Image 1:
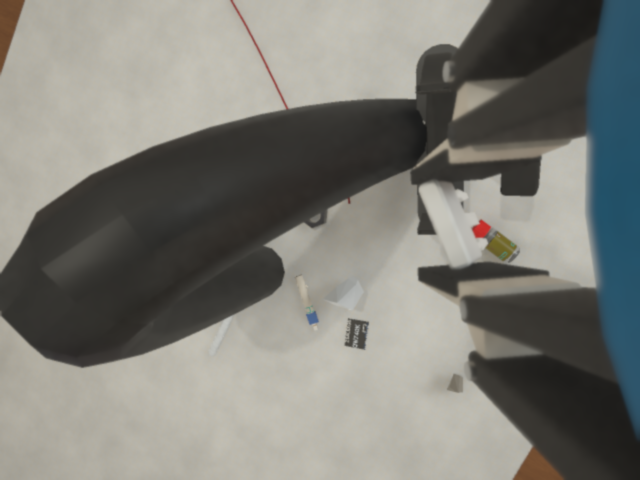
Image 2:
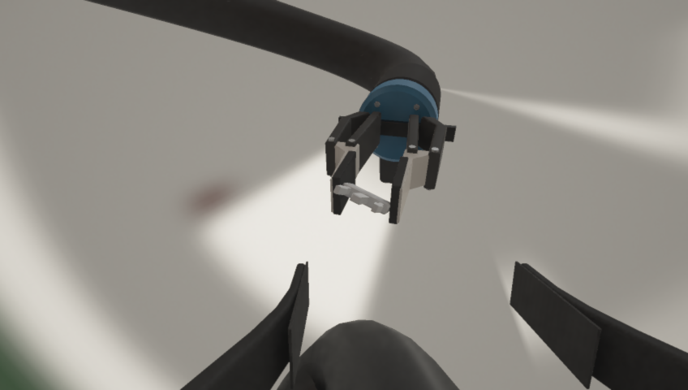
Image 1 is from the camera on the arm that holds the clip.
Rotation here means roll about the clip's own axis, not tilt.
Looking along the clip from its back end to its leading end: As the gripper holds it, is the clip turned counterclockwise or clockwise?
counterclockwise

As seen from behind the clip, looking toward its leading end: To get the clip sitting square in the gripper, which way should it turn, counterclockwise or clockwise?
clockwise
